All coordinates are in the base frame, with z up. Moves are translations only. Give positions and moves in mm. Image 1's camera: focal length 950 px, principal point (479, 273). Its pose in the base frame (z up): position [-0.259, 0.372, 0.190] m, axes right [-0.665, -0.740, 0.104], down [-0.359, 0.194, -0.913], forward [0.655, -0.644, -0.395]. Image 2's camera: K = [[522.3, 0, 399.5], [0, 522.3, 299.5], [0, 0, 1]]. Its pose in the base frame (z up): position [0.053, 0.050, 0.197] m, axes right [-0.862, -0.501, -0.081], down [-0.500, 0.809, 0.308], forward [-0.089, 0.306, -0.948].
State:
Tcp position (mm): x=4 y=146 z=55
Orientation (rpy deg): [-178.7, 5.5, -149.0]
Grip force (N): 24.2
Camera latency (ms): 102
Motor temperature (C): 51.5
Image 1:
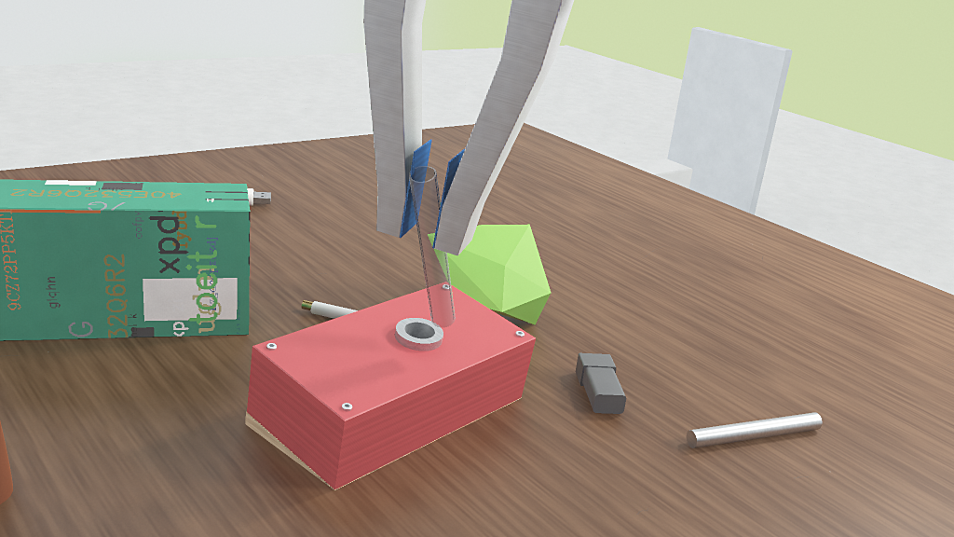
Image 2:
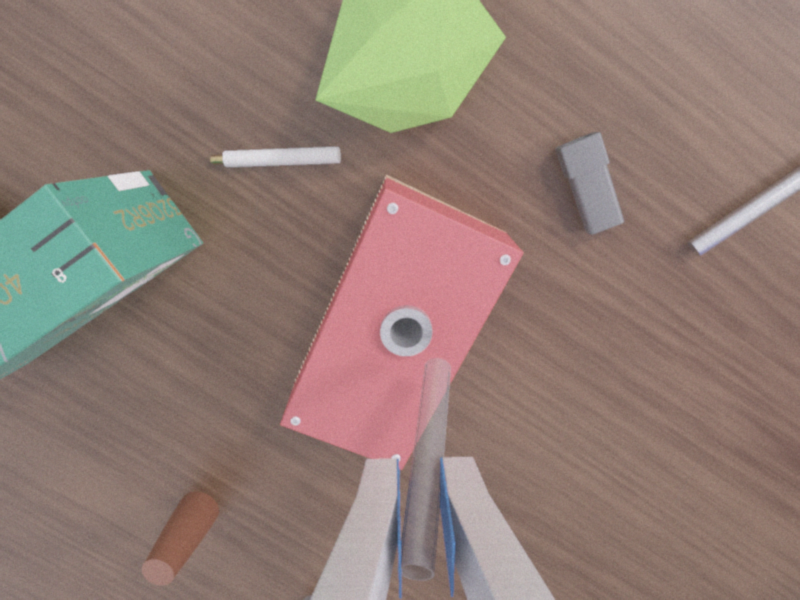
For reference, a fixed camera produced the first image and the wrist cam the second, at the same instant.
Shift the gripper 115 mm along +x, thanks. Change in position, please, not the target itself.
x=115 y=0 z=0

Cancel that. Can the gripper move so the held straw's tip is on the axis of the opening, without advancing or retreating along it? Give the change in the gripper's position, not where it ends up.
x=14 y=-1 z=1
